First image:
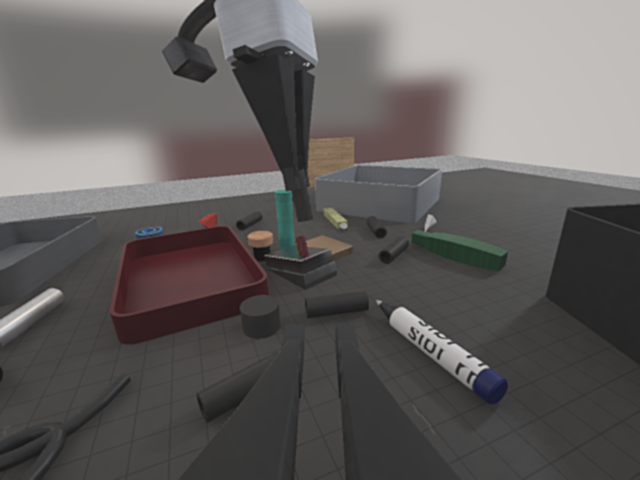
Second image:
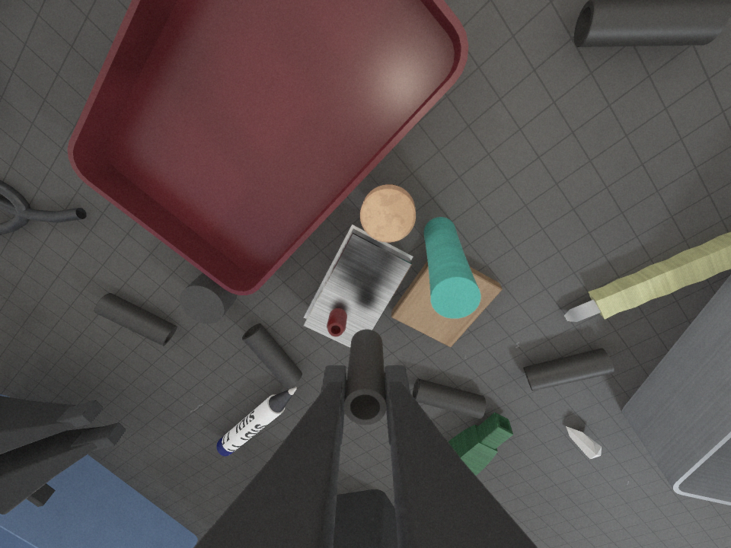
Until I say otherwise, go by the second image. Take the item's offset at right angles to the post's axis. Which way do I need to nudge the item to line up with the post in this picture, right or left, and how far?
Left, 15.2 mm
